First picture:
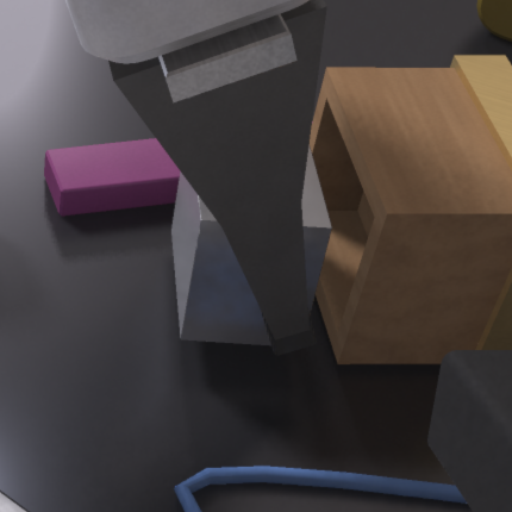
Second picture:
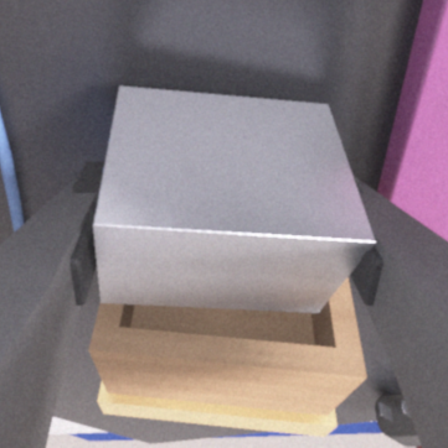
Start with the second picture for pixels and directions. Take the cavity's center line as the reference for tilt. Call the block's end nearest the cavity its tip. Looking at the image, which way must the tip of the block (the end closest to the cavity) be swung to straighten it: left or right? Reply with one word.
right
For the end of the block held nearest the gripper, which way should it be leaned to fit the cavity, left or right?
left
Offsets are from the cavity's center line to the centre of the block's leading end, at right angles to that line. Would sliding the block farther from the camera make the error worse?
Yes
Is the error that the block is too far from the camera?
Yes
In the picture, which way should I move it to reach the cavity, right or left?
right
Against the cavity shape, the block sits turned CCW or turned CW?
CCW
